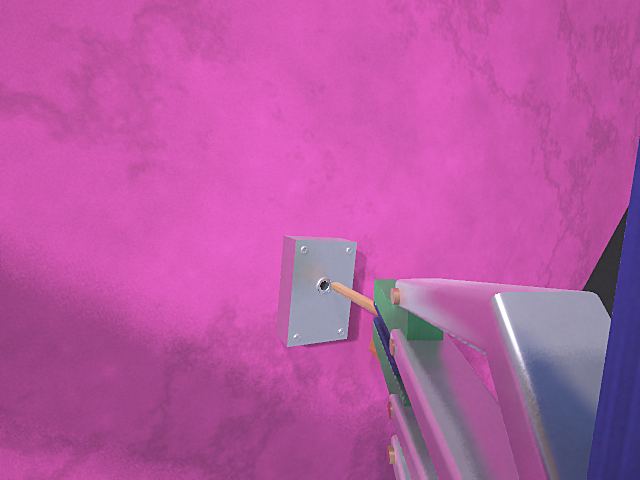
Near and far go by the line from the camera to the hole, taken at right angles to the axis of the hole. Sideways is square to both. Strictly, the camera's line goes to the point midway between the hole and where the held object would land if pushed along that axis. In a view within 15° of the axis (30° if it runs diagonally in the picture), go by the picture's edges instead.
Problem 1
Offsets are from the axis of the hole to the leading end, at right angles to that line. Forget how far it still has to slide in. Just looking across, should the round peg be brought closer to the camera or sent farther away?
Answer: closer
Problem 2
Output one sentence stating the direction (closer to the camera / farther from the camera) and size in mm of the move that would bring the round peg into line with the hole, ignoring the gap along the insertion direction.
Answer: Move it 3 mm closer to the camera.
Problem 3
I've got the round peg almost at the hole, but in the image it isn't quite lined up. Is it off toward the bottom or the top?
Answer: top
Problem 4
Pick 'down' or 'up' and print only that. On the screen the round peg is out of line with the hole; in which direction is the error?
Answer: up
